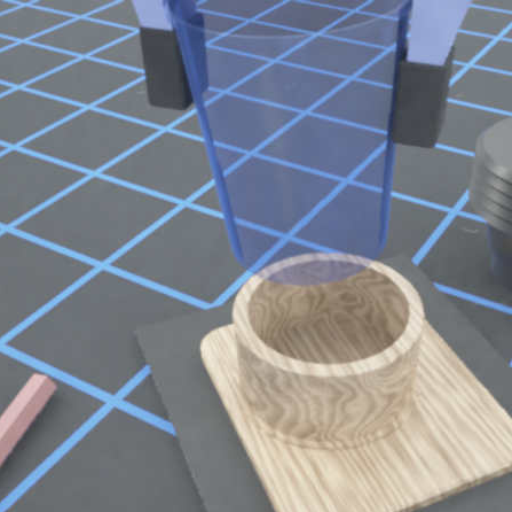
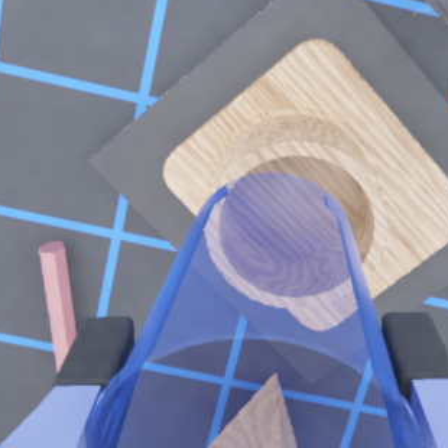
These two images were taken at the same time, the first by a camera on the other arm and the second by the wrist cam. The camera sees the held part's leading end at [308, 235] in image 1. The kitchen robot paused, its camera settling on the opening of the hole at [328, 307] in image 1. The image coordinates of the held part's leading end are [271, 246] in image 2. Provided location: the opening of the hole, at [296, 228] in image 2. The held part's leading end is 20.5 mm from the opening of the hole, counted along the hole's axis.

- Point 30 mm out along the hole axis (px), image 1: [329, 220]
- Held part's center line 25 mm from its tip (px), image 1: [302, 156]
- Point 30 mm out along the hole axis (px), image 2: [301, 285]
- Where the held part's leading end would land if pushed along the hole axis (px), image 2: [272, 212]
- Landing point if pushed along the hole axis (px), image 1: [309, 291]
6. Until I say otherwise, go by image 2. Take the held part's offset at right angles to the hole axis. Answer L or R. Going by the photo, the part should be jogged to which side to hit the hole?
R
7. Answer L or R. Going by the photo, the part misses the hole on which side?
L
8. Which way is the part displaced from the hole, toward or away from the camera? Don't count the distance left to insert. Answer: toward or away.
toward
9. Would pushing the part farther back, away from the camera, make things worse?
No
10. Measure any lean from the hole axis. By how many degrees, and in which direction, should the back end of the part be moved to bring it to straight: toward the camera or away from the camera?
3°, toward the camera
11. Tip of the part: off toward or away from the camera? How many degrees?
Toward, 3°
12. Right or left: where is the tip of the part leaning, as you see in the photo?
right
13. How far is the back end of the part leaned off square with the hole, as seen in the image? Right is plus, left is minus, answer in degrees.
-3°
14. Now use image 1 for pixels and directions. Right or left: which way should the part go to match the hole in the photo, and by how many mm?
Right, 5.7 mm
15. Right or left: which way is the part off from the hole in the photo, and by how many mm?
Left, 5.7 mm
